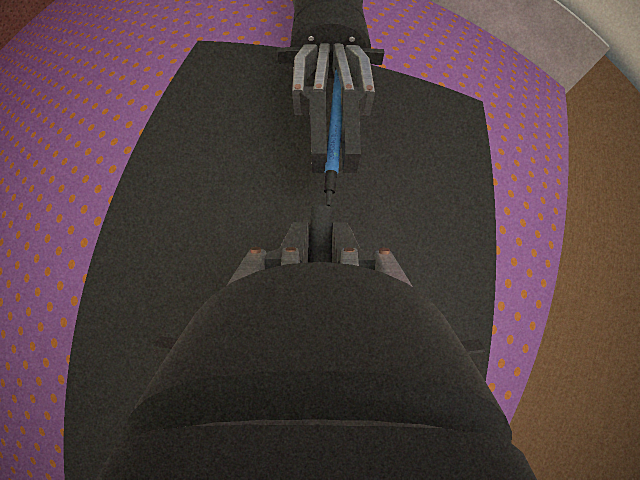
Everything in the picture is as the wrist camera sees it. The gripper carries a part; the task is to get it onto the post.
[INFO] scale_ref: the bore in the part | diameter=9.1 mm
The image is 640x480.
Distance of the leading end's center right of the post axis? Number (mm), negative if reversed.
-4.0
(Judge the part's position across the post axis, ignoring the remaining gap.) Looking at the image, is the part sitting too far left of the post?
Yes
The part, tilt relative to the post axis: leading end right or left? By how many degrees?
5.2° left
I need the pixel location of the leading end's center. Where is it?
(321, 208)
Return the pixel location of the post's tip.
(328, 205)
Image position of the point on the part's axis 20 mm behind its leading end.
(321, 240)
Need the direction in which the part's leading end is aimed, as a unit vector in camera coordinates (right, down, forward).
[0.01, -0.98, 0.21]
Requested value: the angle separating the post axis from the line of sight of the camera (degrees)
65.9
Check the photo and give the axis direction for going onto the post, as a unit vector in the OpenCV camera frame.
[0.10, -0.95, 0.30]
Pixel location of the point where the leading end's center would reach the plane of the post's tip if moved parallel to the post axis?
(321, 204)
